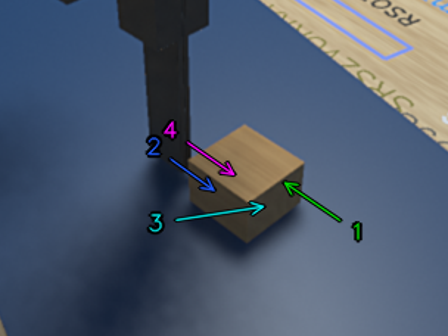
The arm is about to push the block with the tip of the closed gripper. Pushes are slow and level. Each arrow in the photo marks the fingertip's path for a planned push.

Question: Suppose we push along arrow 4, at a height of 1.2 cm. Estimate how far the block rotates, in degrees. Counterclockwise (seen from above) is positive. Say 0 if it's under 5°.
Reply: 0
